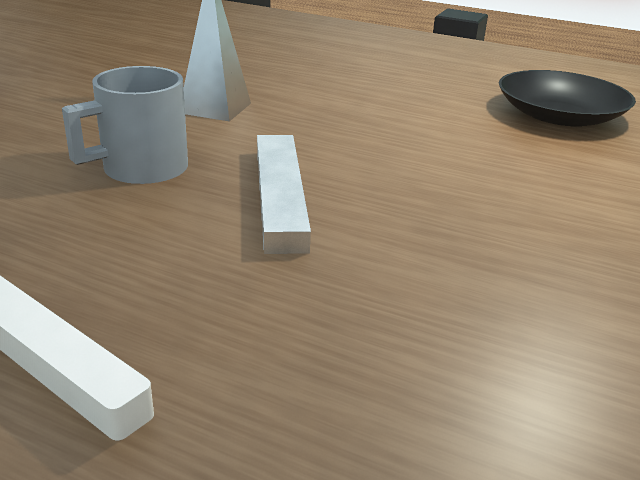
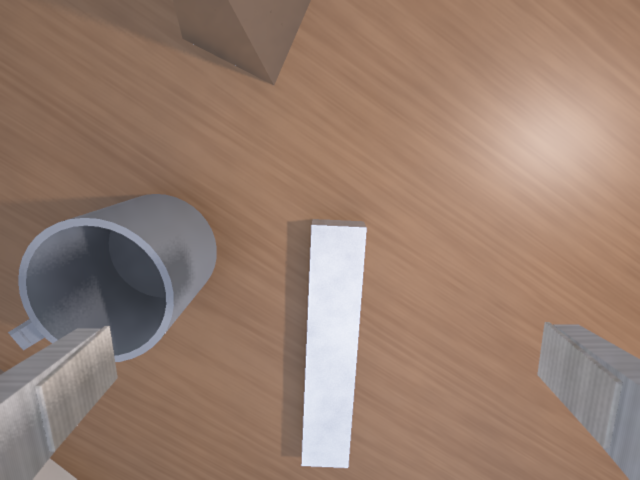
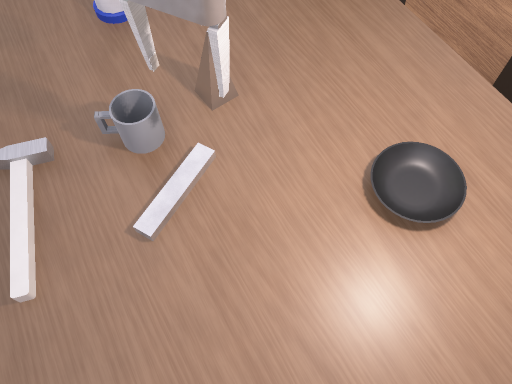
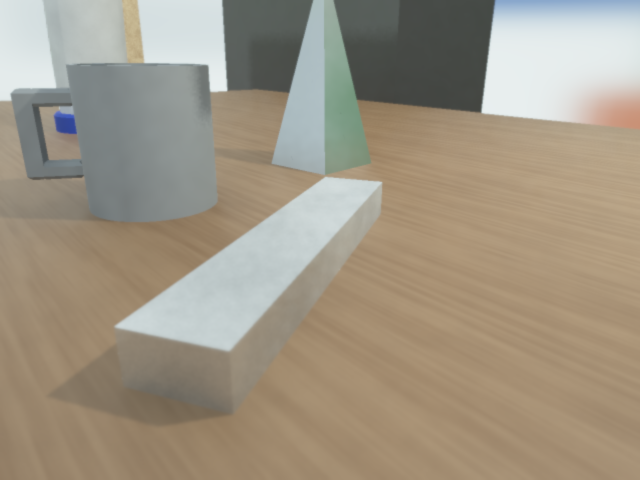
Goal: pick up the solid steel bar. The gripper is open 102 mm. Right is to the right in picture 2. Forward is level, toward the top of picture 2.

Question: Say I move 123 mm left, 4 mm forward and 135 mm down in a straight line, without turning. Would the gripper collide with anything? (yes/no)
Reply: yes
